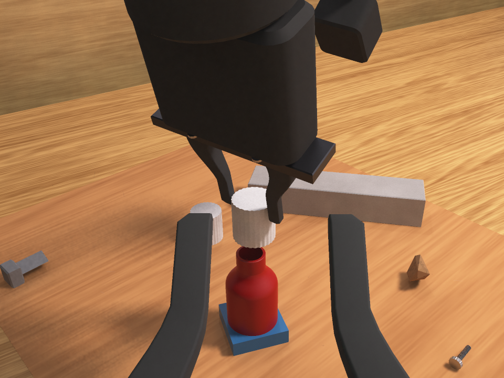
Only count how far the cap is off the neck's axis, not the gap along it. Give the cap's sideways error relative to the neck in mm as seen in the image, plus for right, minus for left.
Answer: +2.1 mm

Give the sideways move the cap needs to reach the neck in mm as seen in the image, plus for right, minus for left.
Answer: -2.1 mm

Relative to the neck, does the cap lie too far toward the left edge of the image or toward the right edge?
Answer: It lies too far toward the right edge.

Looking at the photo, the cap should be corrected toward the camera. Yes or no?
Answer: Yes

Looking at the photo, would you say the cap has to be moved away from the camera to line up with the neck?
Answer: No
